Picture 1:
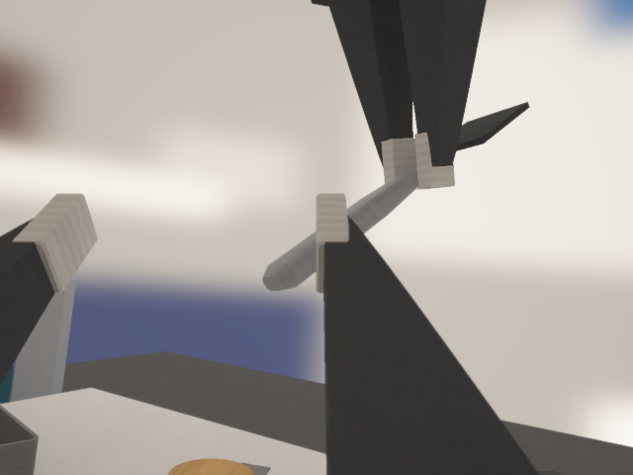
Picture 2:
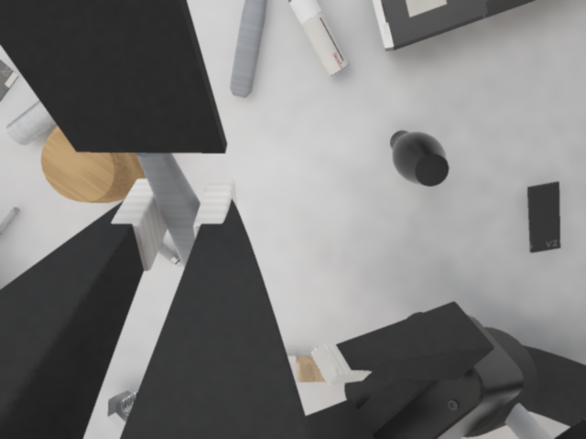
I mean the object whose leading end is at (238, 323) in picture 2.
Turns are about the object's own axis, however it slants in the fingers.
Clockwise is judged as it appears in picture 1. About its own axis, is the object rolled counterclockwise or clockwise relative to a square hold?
Counterclockwise
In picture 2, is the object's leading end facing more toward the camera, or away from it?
Away
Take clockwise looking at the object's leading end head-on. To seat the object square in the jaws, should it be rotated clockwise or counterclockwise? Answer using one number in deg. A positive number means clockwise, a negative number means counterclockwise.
4
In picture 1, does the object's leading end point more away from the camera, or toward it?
Toward
